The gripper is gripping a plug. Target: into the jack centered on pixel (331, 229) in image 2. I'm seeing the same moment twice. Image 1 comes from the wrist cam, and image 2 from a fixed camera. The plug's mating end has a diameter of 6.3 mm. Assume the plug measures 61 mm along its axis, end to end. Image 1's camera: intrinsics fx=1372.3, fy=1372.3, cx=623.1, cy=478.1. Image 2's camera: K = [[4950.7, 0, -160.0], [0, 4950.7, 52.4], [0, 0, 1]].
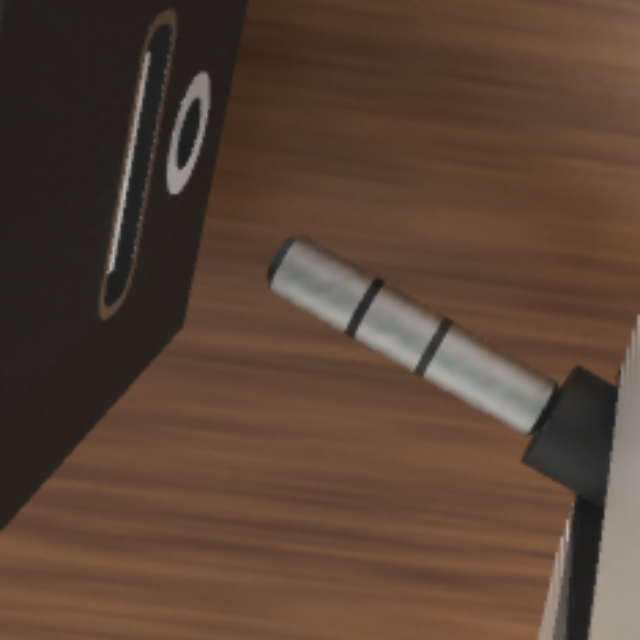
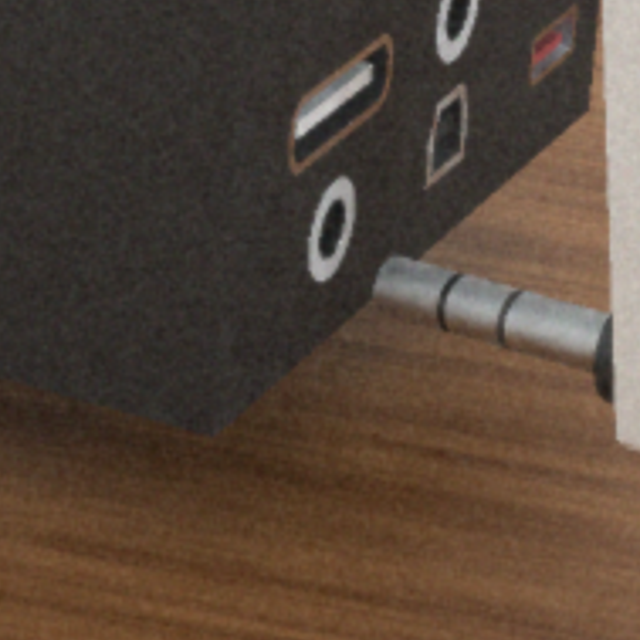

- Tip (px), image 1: (278, 257)
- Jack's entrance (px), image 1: (188, 133)
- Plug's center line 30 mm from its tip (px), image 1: (549, 413)
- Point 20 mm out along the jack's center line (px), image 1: (399, 200)
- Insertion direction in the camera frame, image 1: [-0.95, -0.28, -0.13]
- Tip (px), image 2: (384, 282)
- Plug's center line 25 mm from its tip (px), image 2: (583, 338)
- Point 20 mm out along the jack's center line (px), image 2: (503, 273)
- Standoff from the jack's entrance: 10.3 mm
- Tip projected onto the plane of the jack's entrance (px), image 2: (296, 260)
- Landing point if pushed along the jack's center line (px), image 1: (171, 225)
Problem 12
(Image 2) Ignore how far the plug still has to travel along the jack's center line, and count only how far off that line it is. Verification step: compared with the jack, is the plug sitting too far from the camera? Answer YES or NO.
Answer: NO
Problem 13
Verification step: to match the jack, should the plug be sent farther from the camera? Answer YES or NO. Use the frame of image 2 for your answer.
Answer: YES
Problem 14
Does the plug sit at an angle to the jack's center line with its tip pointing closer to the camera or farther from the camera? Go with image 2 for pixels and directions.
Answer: Farther
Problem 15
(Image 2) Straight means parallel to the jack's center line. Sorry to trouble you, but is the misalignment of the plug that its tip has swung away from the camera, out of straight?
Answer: Yes
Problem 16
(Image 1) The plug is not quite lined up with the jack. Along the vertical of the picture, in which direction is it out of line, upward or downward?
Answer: Downward
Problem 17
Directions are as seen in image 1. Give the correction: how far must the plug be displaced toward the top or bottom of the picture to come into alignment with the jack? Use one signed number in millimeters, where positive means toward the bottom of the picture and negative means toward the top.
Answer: -8.6 mm
